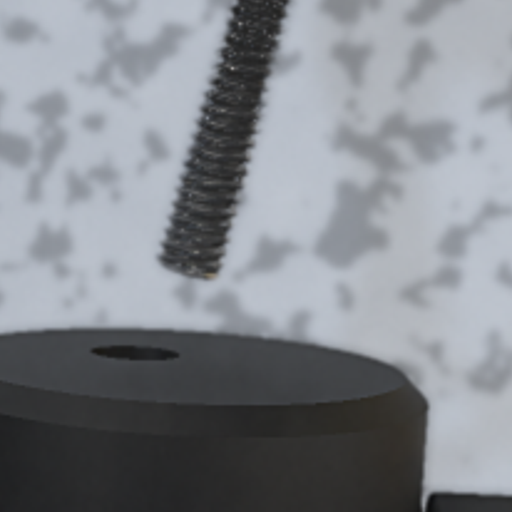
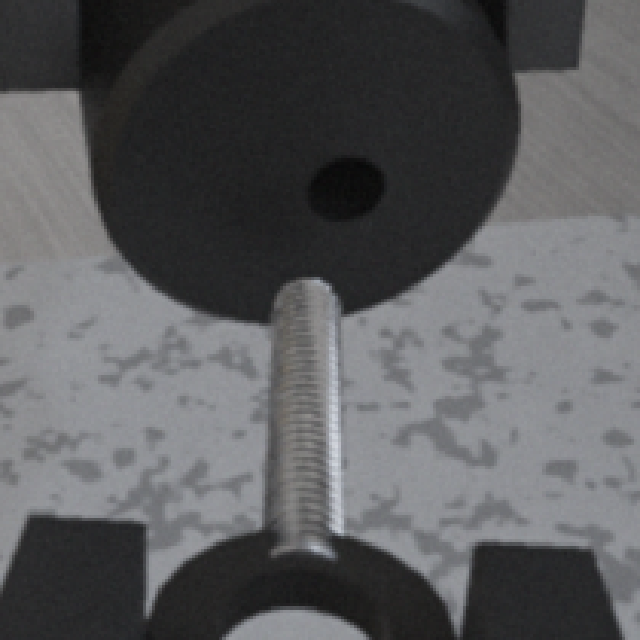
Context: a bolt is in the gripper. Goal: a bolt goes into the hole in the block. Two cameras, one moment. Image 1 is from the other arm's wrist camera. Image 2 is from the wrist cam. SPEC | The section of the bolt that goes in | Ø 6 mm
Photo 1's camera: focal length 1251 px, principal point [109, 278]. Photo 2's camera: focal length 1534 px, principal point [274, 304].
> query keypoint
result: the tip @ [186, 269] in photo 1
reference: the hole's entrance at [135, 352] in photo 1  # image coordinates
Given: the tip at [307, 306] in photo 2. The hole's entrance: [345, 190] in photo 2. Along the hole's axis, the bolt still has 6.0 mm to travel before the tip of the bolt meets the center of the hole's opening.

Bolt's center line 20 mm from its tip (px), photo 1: [253, 32]
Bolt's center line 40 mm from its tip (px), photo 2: [301, 634]
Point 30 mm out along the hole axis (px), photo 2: [433, 432]
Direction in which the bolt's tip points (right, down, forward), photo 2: [0.03, -0.53, 0.85]
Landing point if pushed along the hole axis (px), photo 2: [294, 264]
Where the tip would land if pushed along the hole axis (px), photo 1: [183, 340]

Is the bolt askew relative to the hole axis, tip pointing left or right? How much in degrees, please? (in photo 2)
Right, 8.8 degrees

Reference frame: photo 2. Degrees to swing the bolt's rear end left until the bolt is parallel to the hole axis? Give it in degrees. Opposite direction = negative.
-8.8

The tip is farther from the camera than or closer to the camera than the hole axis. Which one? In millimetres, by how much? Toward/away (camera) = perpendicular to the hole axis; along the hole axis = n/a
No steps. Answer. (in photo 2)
Farther, 6.2 mm

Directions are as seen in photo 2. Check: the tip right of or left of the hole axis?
Left

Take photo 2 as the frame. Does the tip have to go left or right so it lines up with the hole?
Right

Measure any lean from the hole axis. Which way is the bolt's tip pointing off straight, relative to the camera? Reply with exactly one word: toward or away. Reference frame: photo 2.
away

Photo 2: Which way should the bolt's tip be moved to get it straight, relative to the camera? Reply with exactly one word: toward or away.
toward

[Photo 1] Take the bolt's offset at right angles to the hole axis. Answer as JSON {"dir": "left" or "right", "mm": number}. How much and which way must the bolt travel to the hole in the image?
{"dir": "left", "mm": 3.8}

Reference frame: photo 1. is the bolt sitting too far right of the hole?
yes

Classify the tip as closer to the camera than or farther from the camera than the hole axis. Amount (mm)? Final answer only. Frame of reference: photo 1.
Farther, 8.0 mm

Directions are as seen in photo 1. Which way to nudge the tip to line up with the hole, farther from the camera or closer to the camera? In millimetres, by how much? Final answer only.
Closer, 8.0 mm
